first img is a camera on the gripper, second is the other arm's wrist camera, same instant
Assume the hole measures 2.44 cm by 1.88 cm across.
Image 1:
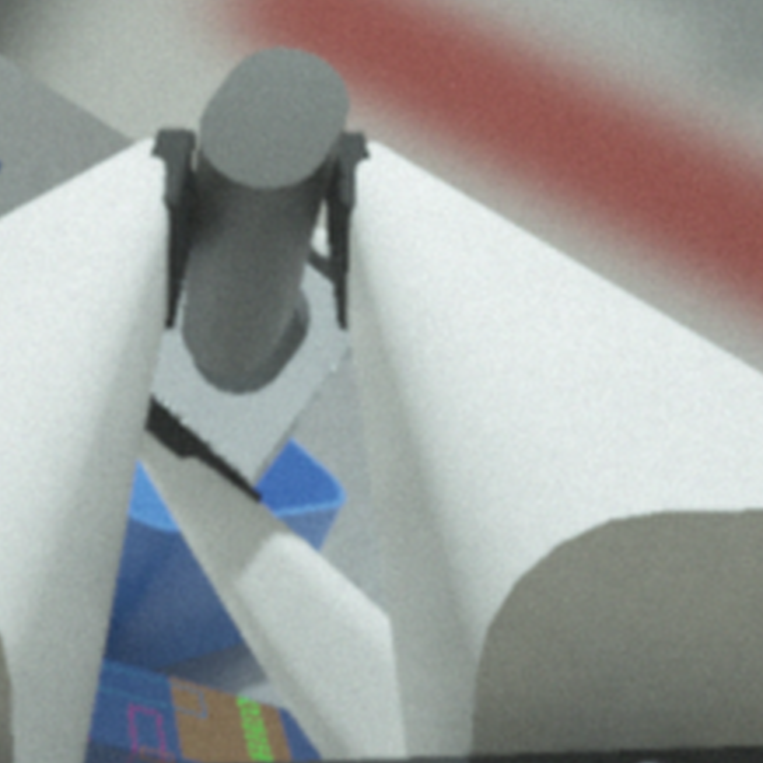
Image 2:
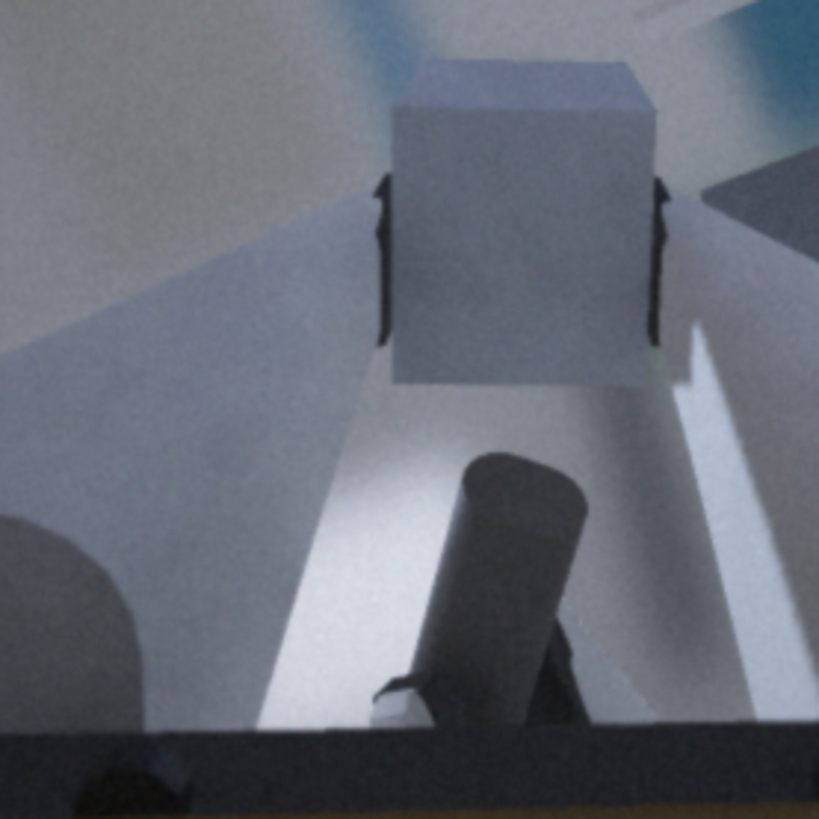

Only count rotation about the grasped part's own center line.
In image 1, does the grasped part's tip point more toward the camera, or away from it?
Away

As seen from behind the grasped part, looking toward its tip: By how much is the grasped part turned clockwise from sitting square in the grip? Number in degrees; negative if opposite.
27
